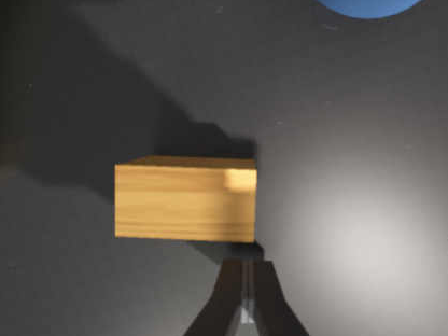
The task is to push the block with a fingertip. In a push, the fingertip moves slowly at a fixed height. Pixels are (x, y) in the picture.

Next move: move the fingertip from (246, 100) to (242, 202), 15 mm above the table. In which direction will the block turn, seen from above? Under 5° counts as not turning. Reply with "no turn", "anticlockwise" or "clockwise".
clockwise
